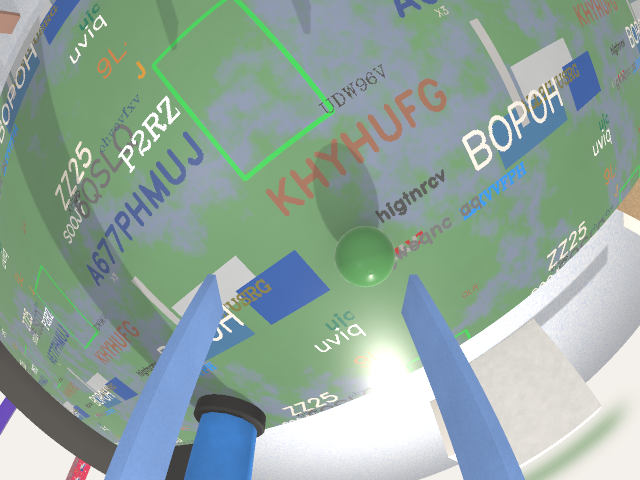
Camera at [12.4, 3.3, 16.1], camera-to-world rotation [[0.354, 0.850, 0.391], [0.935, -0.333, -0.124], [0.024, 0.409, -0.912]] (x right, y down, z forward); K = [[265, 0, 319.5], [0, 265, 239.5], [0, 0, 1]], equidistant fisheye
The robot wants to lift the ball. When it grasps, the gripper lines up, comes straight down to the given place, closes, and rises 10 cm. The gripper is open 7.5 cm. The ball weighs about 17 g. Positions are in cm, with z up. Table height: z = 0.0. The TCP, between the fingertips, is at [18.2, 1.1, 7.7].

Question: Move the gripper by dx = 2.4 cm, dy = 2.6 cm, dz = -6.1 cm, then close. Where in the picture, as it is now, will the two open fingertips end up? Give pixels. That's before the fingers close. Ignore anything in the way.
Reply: [304, 253] and [420, 253]

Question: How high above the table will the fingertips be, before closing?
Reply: 1.6 cm

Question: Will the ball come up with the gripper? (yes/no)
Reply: yes

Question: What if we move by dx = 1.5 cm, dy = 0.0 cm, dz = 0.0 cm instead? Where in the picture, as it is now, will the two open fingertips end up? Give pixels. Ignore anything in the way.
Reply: [238, 320] and [410, 318]

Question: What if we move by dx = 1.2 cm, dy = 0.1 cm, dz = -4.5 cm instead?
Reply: [255, 264] and [387, 264]

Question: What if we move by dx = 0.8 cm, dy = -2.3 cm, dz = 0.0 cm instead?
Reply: [189, 320] and [356, 326]

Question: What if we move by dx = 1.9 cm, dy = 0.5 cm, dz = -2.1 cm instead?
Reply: [259, 296] and [408, 295]

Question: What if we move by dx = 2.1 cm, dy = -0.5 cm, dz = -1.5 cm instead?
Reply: [243, 312] and [394, 312]

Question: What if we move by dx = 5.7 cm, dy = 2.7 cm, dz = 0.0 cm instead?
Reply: [330, 365] and [465, 351]

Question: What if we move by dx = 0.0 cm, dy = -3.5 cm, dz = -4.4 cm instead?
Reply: [195, 266] and [321, 268]

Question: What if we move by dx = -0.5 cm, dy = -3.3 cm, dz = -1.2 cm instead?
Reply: [169, 289] and [322, 295]
